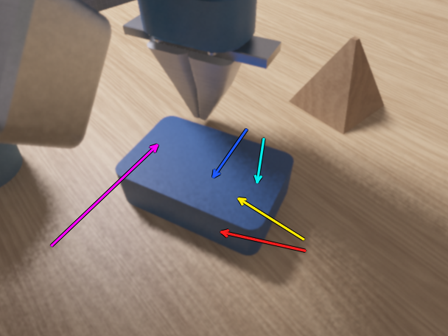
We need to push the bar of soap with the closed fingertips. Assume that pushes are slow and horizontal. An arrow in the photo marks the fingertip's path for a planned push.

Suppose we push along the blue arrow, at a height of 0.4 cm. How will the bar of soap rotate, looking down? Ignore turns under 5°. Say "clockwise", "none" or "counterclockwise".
none
